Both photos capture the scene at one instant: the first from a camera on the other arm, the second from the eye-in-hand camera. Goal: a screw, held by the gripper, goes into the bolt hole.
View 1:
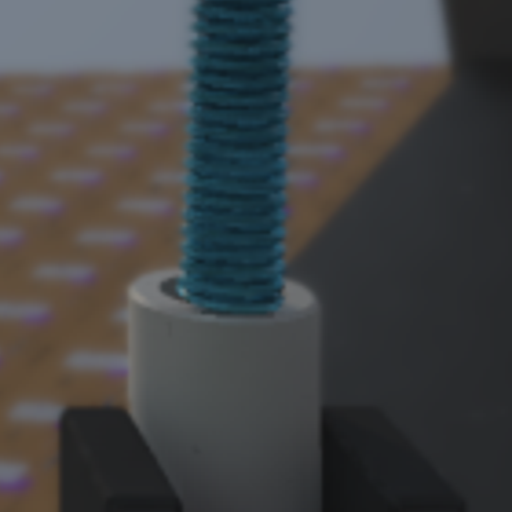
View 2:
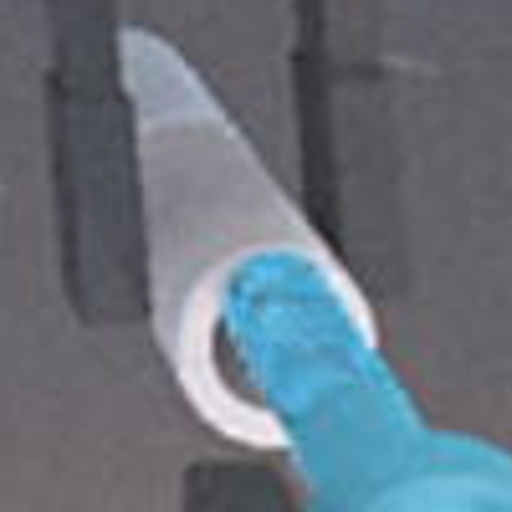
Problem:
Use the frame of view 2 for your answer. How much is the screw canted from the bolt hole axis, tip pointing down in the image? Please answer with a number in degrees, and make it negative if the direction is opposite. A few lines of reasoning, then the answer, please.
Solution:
Tip at (276, 301)
30 mm back along its center line: (362, 451)
If it were straight, that would be at (384, 463)
The difference has a component of 11.9 px up in the image
At about 16.39 px/mm, that's 11.9 / 16.39 = 0.7 mm
Its tail end leans asin(0.7 / 30) = 1° that way, so its tip points down in the image
=> 1
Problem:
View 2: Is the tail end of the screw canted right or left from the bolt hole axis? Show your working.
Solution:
Tip at (276, 301)
30 mm back along its center line: (362, 451)
If it were straight, that would be at (384, 463)
The difference has a component of 22.0 px left
At about 16.37 px/mm, that's 22.0 / 16.37 = 1.3 mm
Its tail end leans asin(1.3 / 30) = 2° that way, so its tip points right
=> left
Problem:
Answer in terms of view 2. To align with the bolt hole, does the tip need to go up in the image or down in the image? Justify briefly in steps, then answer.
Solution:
Tip at (276, 301), bolt hole at (275, 346)
Gap along the axis ≈ 0.3 mm
Pushed straight in, it lands at (275, 300)
Its miss has a component of 46.5 px up in the image
Scale that way ≈ 13.94 px/mm
Offset = 46.5 / 13.94 = 3.3 mm
=> down
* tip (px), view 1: (230, 298)
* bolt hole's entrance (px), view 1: (222, 290)
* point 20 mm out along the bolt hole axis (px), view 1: (219, 29)
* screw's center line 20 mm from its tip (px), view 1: (240, 33)
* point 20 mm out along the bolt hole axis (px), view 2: (343, 453)
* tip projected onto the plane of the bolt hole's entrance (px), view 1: (230, 303)
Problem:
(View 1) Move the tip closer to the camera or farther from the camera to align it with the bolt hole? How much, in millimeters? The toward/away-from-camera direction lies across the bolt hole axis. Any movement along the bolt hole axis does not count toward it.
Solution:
farther, 3.3 mm
